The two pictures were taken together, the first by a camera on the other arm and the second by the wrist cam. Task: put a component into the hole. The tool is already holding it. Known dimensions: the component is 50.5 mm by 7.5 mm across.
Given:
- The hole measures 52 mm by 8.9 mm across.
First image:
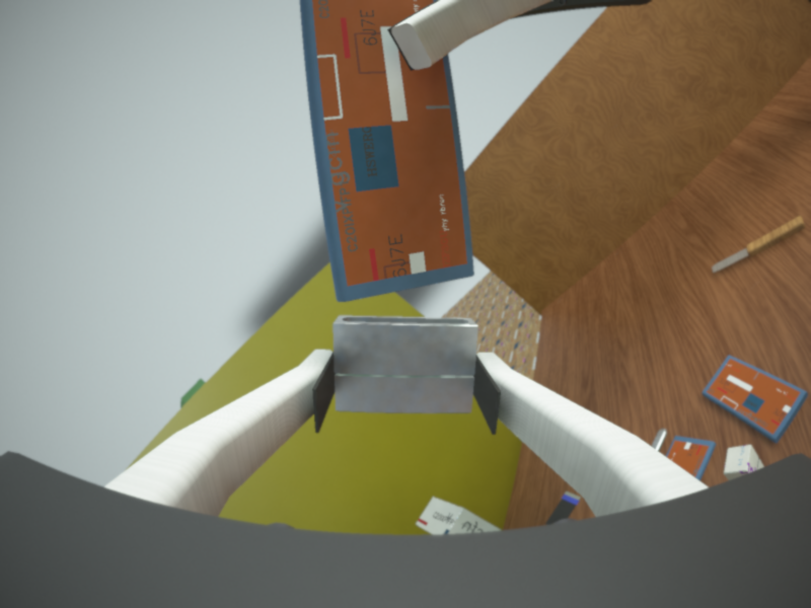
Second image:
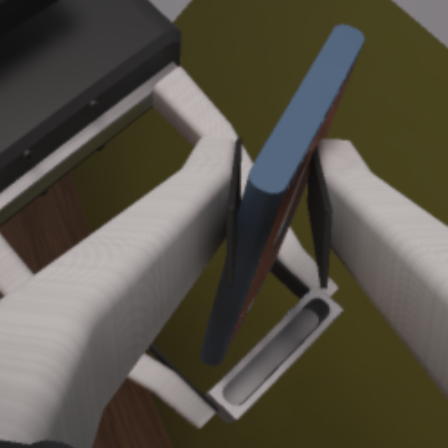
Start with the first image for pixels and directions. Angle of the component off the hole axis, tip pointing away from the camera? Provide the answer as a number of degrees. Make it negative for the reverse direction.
6
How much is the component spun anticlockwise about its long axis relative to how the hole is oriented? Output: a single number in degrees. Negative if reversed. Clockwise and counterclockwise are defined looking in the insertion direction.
17
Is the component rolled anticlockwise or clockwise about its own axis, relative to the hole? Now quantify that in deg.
anticlockwise, 17 degrees
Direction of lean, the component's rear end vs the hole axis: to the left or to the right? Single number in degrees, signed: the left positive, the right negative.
8
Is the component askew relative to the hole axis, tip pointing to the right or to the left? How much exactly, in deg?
right, 8 degrees
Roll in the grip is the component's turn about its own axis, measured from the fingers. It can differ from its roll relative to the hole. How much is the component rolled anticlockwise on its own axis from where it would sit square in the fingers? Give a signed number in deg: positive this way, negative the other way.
-24
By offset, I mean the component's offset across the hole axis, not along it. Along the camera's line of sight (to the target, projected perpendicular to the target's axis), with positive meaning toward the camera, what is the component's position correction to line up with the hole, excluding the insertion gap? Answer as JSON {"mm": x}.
{"mm": -21}
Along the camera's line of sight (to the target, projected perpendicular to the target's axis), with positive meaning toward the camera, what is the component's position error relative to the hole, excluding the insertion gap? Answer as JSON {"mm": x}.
{"mm": 21}
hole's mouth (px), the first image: (405, 320)
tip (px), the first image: (408, 286)
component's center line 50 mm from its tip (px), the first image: (390, 141)
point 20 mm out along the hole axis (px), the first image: (406, 271)
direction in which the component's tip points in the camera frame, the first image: [0.12, 0.95, 0.28]
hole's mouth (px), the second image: (277, 351)
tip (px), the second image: (240, 302)
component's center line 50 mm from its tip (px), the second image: (265, 234)
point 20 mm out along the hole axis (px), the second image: (287, 342)
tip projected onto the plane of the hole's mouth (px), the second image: (235, 311)
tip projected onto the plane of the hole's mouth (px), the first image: (407, 333)
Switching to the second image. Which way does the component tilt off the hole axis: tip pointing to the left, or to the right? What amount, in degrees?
left, 1 degree
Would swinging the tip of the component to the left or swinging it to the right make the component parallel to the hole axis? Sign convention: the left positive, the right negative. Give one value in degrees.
-1
